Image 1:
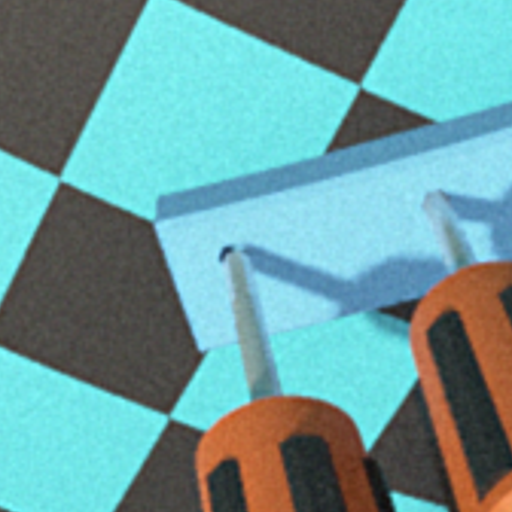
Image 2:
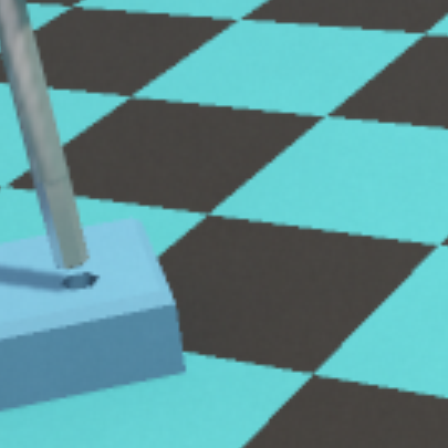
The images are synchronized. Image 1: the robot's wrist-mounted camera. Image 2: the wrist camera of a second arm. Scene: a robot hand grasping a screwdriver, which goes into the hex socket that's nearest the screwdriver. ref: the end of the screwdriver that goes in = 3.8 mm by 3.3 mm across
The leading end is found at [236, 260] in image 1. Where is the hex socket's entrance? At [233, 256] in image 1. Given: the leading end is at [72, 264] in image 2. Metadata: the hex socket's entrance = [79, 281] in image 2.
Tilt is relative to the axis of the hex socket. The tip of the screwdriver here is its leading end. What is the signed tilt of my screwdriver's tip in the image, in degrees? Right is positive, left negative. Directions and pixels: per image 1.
-5.6°
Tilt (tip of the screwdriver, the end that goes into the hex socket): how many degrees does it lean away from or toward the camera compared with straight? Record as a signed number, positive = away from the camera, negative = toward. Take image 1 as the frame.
-6.9°
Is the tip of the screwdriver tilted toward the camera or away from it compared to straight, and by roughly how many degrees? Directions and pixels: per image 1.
Toward the camera, 6.9°
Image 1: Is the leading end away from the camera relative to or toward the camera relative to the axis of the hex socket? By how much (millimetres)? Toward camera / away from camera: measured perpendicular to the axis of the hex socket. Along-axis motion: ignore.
Toward, 0.7 mm
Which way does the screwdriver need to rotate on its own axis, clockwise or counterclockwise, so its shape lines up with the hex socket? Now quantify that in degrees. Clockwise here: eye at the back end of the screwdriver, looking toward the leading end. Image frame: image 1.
Can't tell exactly from this view: somewhere between 15.0° clockwise and 15.0° counterclockwise. I'd look again from closer, or from another side.
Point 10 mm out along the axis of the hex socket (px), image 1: [235, 293]
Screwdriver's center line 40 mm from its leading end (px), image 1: [284, 473]
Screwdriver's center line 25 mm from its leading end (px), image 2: [16, 41]
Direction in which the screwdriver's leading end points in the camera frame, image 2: [0.22, 0.95, 0.23]
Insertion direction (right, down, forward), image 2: [0.13, 0.92, 0.36]
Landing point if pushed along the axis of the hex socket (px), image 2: [76, 284]
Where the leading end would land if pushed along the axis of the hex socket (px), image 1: [235, 251]
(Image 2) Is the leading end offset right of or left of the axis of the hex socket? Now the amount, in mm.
Left, 0.4 mm
